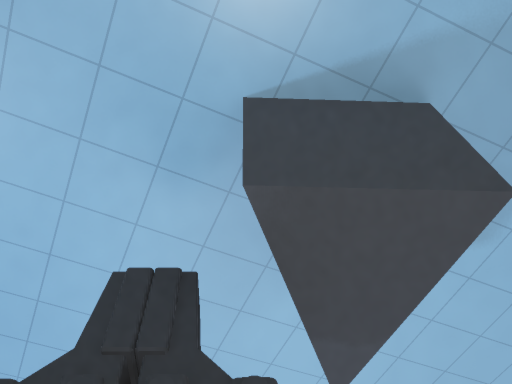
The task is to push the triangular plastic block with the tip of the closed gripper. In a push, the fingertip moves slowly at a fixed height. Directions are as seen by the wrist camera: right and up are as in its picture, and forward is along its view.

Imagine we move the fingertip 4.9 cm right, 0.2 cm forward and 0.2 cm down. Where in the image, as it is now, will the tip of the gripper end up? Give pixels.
(366, 298)

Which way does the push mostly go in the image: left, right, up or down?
right

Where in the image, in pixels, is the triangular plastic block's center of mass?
(342, 212)

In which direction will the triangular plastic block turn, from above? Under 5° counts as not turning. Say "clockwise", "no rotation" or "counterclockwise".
counterclockwise

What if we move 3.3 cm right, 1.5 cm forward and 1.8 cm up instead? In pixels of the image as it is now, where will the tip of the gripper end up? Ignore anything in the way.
(293, 212)
